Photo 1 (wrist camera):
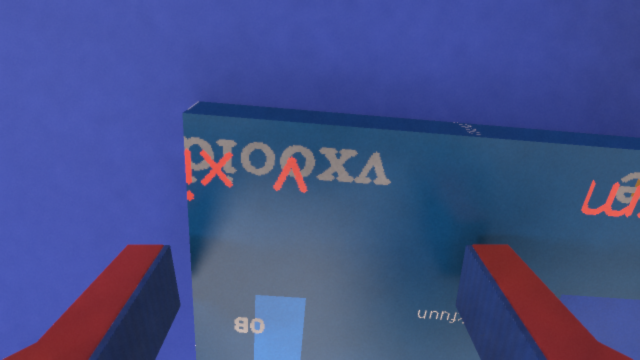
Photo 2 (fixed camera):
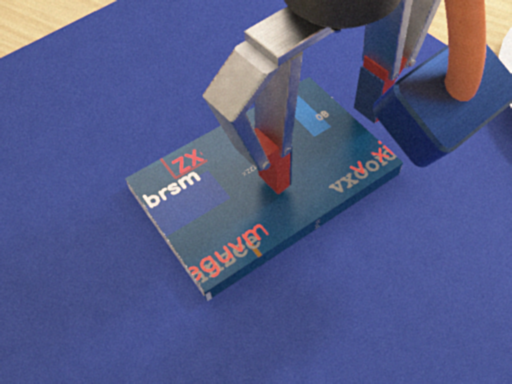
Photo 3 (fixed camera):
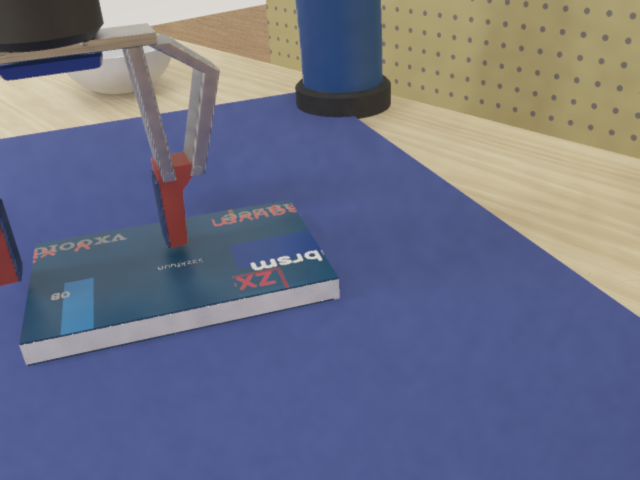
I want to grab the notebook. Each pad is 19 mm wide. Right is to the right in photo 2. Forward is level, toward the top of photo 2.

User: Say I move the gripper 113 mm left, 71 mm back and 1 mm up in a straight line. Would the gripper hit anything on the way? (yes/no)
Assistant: no
